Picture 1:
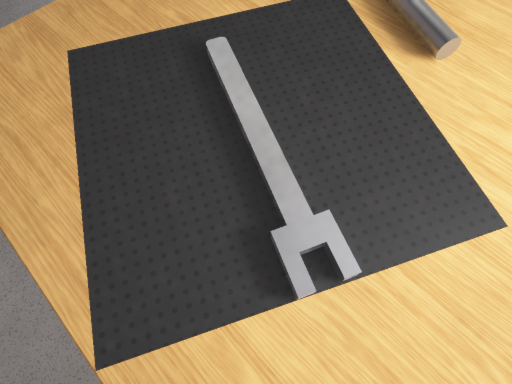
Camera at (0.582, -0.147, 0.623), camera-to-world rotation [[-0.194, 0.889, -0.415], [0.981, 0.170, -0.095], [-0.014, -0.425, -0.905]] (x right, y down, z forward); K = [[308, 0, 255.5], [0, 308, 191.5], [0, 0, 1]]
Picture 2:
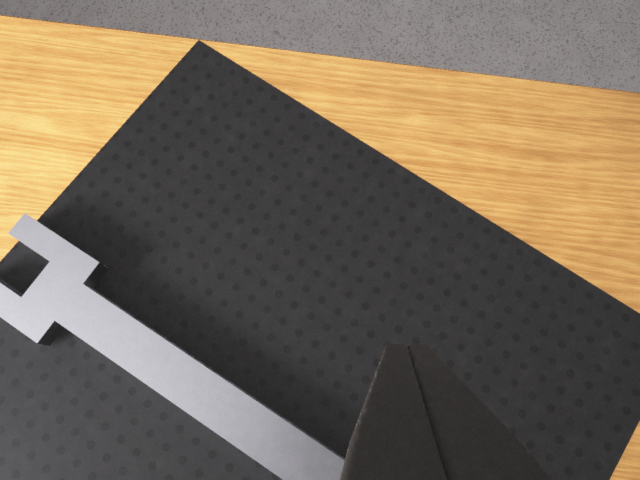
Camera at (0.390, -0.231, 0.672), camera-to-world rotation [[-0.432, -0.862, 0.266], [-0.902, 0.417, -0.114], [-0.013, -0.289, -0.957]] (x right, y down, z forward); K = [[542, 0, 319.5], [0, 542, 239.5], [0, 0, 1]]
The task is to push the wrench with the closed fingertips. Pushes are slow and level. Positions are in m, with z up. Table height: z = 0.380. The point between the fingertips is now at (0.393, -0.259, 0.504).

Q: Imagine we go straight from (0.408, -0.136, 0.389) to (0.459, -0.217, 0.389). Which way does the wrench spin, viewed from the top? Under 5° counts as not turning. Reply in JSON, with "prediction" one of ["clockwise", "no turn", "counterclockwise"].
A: {"prediction": "counterclockwise"}

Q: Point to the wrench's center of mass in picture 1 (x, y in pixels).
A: (266, 152)
